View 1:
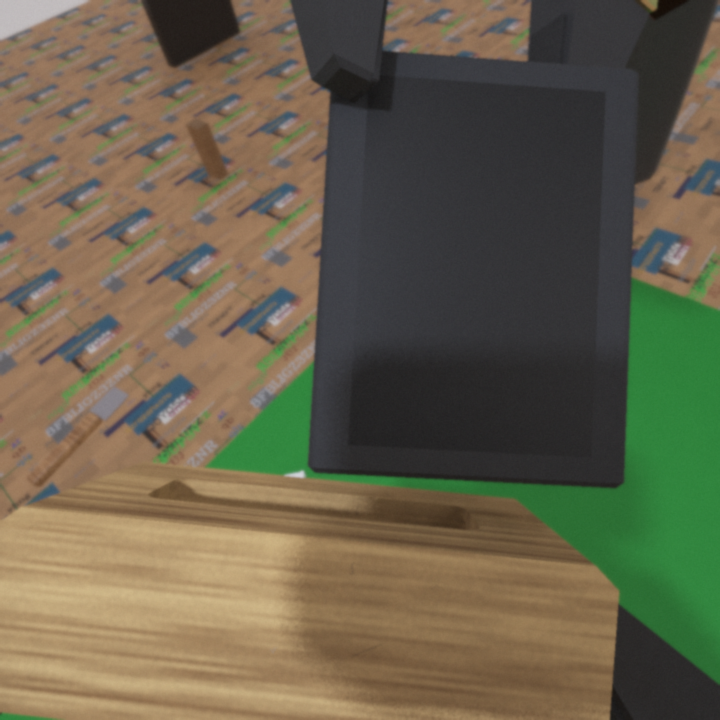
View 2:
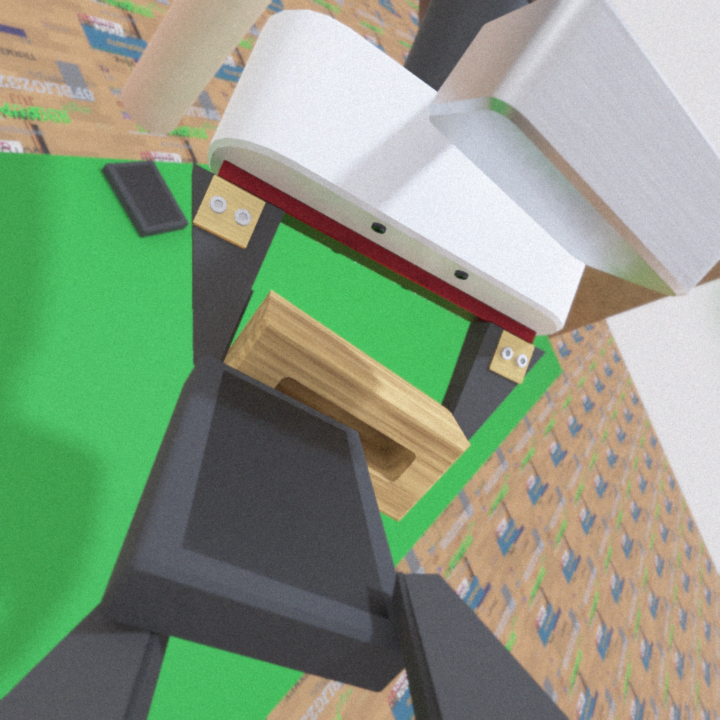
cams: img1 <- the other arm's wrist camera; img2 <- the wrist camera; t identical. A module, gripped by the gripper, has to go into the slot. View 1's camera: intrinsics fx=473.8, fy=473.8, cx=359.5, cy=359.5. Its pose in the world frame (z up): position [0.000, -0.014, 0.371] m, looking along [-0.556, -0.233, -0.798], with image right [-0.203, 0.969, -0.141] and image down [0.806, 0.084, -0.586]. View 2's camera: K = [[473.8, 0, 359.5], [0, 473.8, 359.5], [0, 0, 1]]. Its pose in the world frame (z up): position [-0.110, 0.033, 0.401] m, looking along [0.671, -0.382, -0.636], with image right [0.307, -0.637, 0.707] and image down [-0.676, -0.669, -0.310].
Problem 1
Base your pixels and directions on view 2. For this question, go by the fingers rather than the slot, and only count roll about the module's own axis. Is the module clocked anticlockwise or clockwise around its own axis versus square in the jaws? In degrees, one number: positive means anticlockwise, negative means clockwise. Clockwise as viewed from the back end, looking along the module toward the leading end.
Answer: -28.7
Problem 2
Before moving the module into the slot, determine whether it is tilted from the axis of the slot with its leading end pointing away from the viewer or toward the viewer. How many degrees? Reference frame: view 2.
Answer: 1.4 degrees toward
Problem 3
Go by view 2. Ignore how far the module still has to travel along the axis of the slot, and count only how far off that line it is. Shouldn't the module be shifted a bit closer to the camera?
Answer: No
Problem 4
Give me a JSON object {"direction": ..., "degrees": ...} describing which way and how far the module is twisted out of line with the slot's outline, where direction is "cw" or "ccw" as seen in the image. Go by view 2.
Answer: {"direction": "ccw", "degrees": 2.7}
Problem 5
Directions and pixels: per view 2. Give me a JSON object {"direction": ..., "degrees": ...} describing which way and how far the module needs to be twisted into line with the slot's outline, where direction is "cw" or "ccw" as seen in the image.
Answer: {"direction": "cw", "degrees": 2.7}
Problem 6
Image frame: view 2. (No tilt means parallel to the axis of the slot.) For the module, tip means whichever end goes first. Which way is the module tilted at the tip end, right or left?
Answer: Left
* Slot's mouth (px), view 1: (316,502)
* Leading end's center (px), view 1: (459,474)
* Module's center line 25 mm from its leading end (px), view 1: (466,332)
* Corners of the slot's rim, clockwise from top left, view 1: (141,496), (178,477), (464,506), (483,531)
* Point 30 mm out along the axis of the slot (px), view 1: (332,330)
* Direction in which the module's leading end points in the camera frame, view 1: [-0.06, 1.00, -0.04]
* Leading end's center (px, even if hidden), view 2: (276,410)
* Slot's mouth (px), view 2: (342,433)
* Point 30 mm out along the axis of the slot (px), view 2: (353,493)
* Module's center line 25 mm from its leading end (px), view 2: (275,462)
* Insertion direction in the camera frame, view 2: [-0.13, -0.40, 0.91]
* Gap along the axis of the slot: 7.0 mm
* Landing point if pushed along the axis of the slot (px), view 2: (276,399)
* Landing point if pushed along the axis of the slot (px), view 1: (456,514)
